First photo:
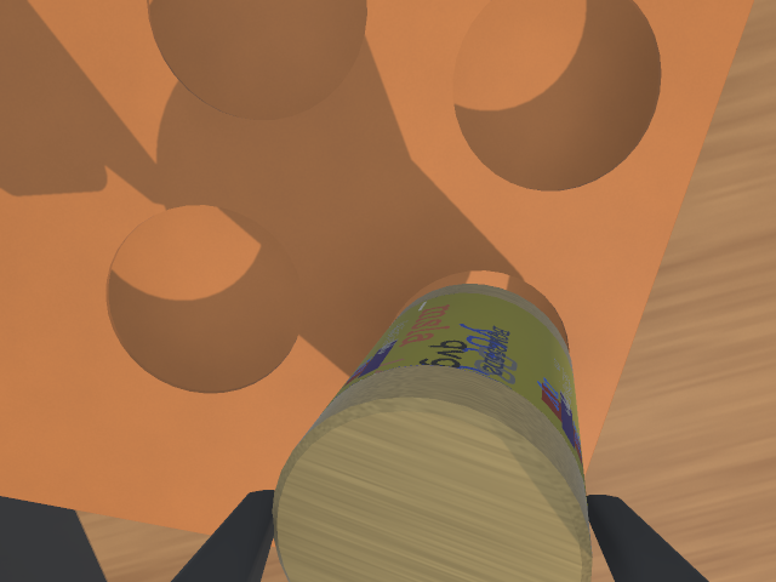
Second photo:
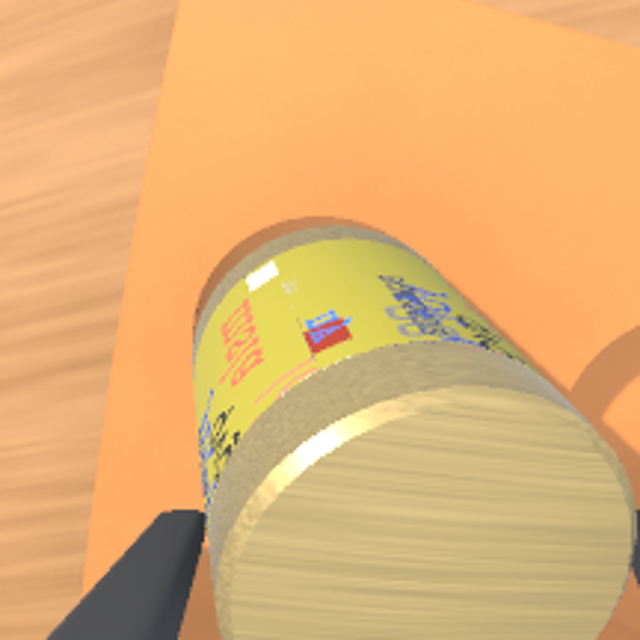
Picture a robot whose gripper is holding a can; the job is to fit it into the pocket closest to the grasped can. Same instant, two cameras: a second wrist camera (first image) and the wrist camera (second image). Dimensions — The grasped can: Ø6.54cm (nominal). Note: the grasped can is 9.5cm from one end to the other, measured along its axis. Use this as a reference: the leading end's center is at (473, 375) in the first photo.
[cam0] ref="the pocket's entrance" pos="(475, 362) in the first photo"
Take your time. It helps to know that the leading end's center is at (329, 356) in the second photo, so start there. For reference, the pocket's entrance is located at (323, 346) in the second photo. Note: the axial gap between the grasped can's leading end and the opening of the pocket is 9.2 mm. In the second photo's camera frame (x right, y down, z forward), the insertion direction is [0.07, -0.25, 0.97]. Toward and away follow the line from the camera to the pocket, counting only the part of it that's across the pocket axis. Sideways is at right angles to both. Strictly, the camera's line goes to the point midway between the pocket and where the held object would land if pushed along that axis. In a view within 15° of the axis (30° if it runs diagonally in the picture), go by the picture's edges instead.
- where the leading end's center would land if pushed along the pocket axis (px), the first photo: (469, 365)

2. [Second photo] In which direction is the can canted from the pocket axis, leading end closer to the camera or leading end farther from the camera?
farther

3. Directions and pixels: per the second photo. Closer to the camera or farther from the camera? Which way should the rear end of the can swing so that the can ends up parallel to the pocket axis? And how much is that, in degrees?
4 deg farther
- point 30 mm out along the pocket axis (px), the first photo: (491, 397)

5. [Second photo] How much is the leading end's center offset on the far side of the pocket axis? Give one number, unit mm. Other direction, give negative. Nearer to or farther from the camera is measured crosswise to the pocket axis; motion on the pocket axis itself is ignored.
-1.7

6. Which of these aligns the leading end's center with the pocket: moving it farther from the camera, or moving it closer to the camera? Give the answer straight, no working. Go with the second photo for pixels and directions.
farther

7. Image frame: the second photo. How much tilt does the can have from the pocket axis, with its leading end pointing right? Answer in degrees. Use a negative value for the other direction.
-15
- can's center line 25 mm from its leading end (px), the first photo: (464, 406)
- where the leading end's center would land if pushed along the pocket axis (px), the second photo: (332, 342)
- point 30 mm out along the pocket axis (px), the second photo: (309, 397)

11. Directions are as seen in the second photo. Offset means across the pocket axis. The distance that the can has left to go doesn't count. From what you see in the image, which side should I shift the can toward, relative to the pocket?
The left

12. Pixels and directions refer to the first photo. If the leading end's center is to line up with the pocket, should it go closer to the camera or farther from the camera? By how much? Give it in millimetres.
0.1 mm closer

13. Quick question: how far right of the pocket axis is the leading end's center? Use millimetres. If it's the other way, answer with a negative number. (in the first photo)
-2.6

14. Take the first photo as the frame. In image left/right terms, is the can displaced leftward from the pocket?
Yes
